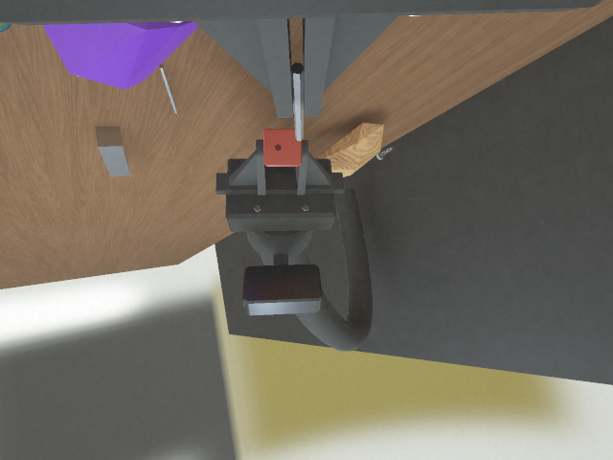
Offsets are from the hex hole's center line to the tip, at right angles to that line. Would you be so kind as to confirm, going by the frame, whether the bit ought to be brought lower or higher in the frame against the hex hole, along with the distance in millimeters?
Lower, 2.7 mm
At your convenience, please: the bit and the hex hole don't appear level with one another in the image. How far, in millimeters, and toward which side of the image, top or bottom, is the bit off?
Toward the top, 2.7 mm
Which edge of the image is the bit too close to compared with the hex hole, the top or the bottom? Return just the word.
top
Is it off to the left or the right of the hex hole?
right
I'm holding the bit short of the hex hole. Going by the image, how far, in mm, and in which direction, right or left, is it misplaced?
8.3 mm, right
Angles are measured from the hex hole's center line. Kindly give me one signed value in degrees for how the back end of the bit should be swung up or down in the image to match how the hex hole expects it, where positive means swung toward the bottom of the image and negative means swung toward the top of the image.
+11°
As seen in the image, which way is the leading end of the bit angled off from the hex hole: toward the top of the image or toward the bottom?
bottom
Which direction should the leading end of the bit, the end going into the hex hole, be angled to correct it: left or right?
left
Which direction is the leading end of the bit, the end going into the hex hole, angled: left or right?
right
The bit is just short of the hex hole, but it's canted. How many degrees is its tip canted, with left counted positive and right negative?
-5°
